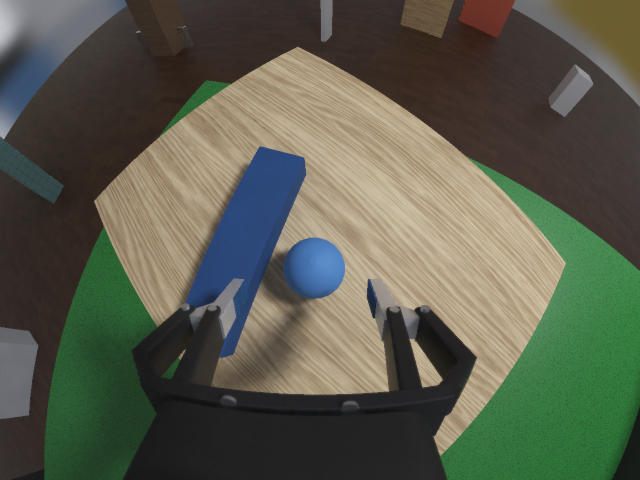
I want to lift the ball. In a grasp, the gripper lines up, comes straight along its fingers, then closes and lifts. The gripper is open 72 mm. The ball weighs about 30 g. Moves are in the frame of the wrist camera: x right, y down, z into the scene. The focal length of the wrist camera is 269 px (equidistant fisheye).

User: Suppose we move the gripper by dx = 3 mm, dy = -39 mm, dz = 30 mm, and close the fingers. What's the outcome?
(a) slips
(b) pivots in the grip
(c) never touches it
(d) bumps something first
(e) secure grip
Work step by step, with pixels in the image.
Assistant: Open fingertips: (262, 226) and (364, 225)
Their height above the table: 46 mm
Way in: clear.
Between the pads: nothing. They close 5 mm to the side of it.
Answer: c

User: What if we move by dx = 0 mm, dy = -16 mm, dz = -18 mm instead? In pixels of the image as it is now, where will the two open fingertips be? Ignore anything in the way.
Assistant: (237, 264) and (373, 264)

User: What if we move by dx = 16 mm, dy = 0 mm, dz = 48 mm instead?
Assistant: (283, 277) and (376, 276)

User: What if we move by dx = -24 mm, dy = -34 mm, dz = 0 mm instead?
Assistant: (210, 232) and (327, 231)

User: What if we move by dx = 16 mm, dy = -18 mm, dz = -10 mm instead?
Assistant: (268, 259) and (397, 258)

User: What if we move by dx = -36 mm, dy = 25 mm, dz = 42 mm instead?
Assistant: (219, 308) and (309, 311)

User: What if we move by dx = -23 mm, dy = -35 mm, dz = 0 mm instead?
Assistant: (211, 230) and (328, 228)

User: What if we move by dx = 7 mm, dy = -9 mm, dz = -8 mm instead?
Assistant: (255, 274) and (381, 274)
